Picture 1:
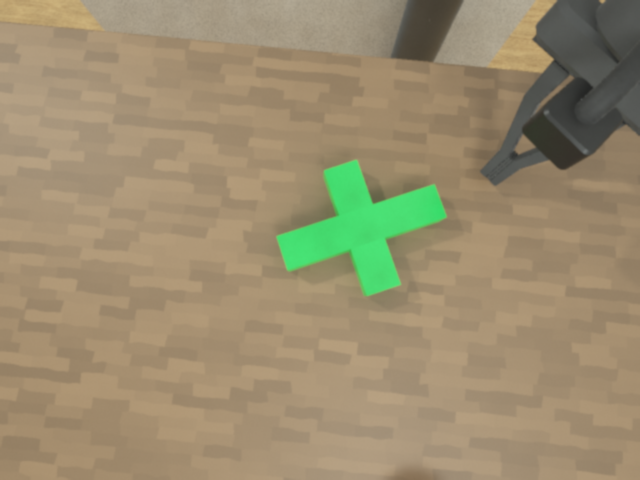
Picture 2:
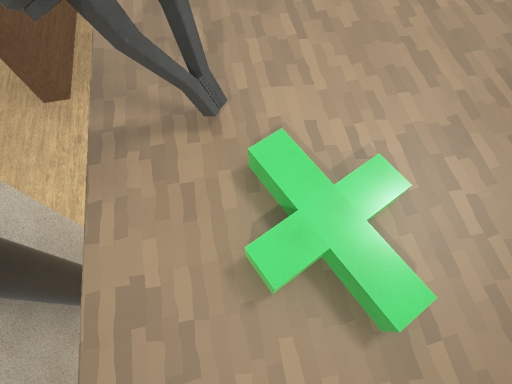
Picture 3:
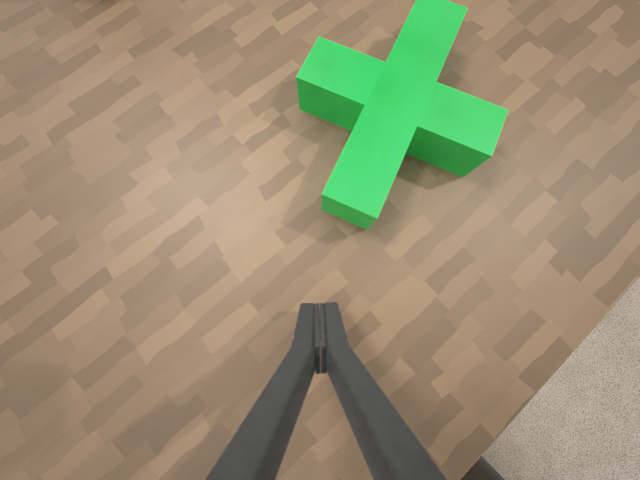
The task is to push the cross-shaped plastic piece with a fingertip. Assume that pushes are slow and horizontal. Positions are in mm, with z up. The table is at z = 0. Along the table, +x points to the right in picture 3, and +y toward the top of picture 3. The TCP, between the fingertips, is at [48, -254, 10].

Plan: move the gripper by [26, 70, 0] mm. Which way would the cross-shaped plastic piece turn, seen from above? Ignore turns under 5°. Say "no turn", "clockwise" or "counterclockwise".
no turn
